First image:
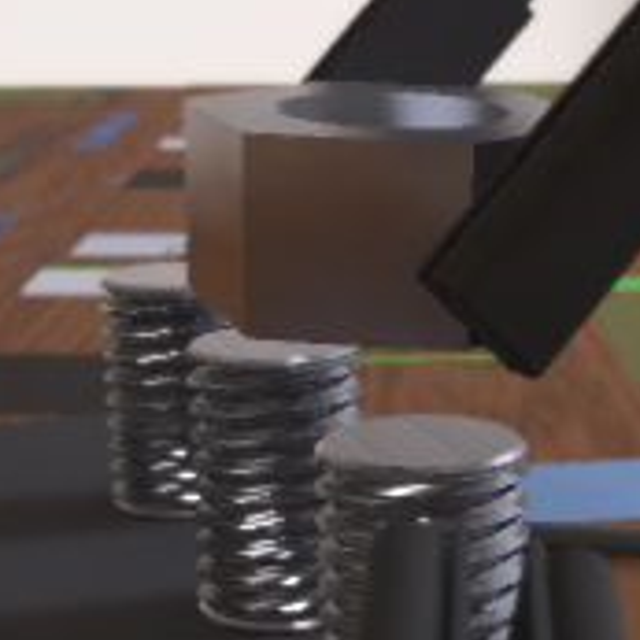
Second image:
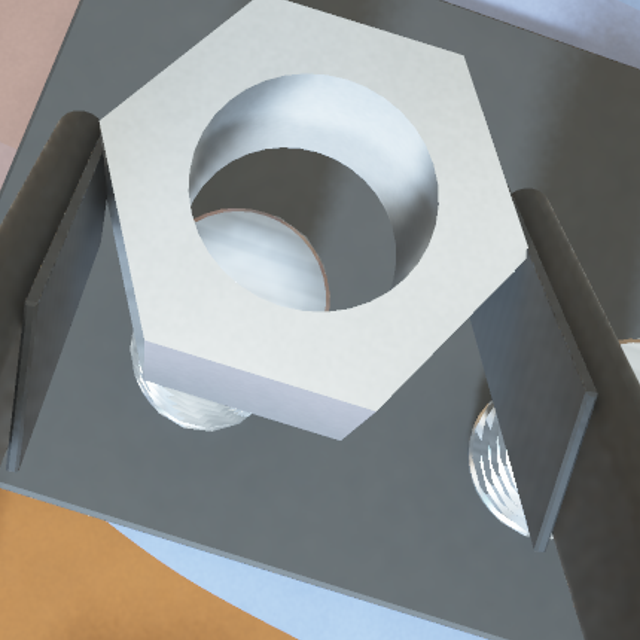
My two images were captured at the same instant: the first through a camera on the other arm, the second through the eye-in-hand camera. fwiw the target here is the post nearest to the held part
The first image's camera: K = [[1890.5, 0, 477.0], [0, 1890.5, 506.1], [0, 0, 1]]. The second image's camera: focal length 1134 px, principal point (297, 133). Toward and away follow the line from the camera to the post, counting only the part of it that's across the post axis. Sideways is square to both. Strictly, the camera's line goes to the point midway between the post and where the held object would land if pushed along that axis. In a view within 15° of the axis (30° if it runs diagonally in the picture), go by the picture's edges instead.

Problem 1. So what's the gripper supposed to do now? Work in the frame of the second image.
Tilt the held part's back end 3° right, pivoting on its leading end. Move the held part 2 mm left and 3 mm to the near side. Then push it straight on.
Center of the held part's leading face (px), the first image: (388, 300)
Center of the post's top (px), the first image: (421, 439)
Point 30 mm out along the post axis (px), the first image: (418, 162)
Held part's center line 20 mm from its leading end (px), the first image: (391, 113)
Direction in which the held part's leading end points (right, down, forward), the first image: [-0.03, 0.94, 0.34]
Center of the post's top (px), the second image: (241, 293)
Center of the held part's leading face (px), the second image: (290, 247)
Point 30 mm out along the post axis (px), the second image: (284, 220)
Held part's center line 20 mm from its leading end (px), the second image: (314, 189)
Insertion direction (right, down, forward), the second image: [-0.19, 0.37, 0.91]
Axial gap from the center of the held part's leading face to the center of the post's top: 15 mm
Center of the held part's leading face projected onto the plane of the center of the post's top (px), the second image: (268, 281)
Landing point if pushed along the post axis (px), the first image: (390, 436)
